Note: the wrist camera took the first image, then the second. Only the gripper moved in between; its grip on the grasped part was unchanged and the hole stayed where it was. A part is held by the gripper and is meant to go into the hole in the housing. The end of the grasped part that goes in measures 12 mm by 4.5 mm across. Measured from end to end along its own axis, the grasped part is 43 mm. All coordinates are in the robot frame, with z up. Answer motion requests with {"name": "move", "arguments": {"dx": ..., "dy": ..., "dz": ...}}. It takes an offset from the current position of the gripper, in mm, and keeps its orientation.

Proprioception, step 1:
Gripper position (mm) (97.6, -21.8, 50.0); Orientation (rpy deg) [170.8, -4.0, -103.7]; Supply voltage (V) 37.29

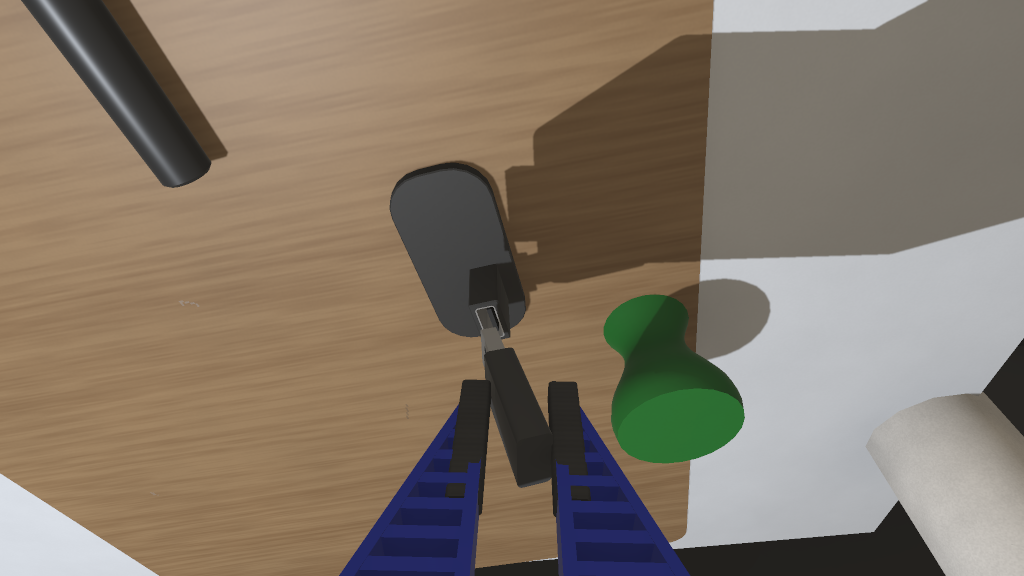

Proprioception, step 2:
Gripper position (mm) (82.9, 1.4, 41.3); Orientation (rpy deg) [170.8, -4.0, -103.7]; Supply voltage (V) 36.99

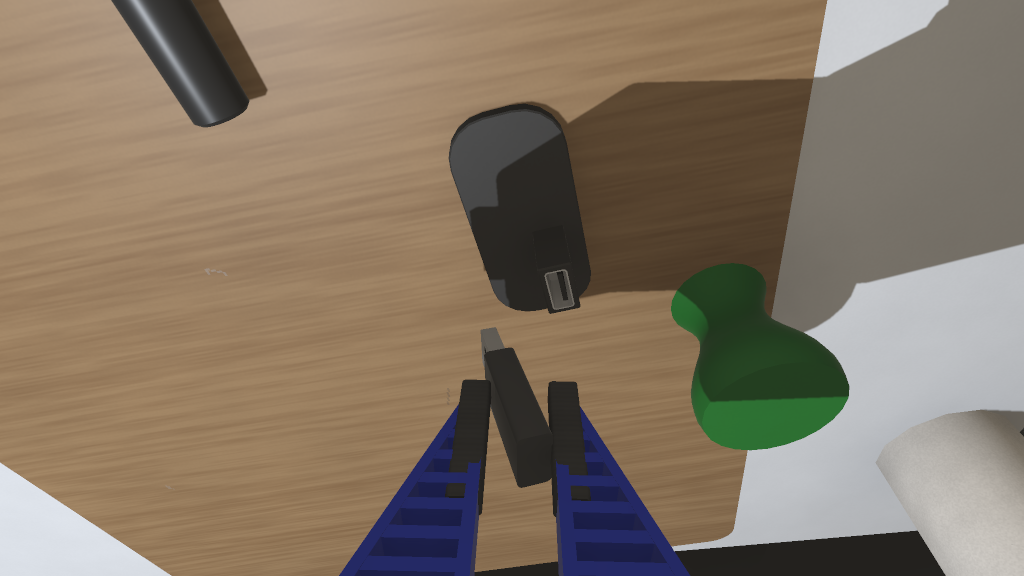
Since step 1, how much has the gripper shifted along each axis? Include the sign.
(-14.7, 23.2, -8.7)

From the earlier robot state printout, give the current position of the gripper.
(82.9, 1.4, 41.3)

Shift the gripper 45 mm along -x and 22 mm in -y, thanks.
{"name": "move", "arguments": {"dx": -45.0, "dy": -22.0, "dz": 0.0}}
